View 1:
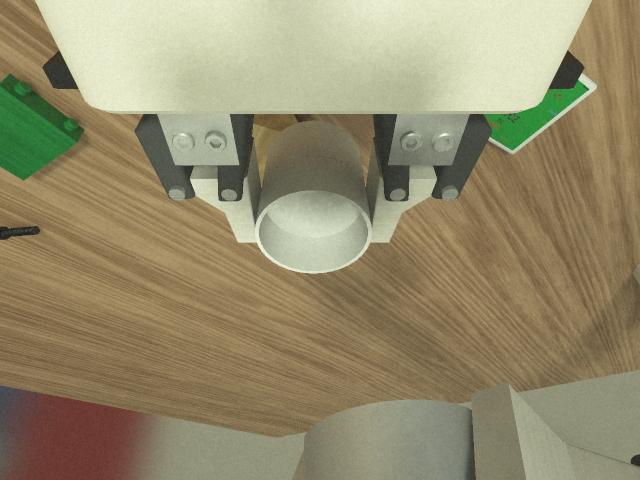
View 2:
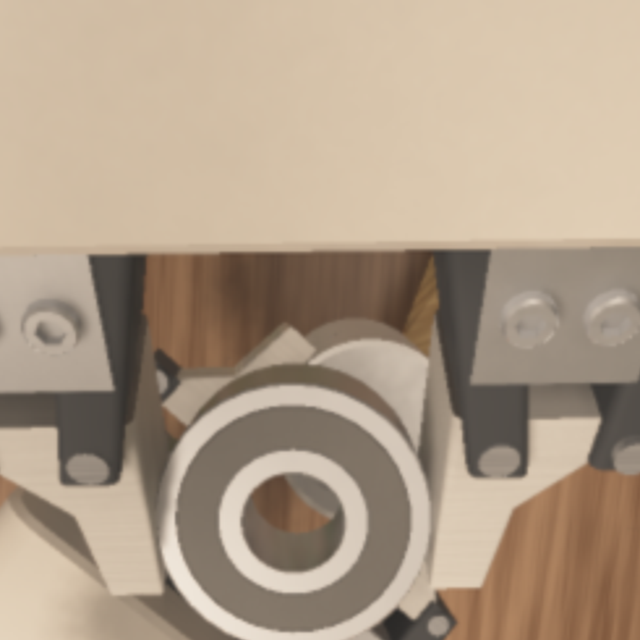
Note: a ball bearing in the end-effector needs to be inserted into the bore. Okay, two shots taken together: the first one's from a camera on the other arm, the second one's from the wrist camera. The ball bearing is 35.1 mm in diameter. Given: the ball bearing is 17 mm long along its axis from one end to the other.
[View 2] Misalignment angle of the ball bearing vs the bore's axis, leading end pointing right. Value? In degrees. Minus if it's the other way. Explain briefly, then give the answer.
Leading end at (297, 488)
10 mm back along its center line: (294, 507)
If it were straight, that would be at (298, 508)
The difference has a component of 3.5 px left
At about 7.53 px/mm, that's 3.5 / 7.53 = 0.5 mm
Its back end leans asin(0.5 / 10) = 3° that way, so its leading end points right
=> 3
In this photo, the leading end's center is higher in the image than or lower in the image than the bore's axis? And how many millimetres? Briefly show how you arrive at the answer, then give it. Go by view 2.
Leading end at (297, 488), bore at (368, 435)
Gap along the axis ≈ 62.6 mm
Pushed straight in, it lands at (291, 407)
Its miss has a component of 29.1 px toward the top of the picture
Scale that way ≈ 4.9 px/mm
Offset = 29.1 / 4.9 = 5.9 mm
=> 5.9 mm higher
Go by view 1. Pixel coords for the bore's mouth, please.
(313, 236)
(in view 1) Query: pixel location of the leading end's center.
(392, 437)
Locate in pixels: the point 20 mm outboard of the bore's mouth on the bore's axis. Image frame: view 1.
(313, 284)
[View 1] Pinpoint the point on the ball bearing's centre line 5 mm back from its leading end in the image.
(397, 465)
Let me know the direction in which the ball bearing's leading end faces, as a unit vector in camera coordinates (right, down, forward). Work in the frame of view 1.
[-0.03, -0.68, 0.73]
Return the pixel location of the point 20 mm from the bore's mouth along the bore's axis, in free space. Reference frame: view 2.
(378, 458)
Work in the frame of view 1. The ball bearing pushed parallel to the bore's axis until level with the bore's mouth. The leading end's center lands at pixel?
(363, 222)
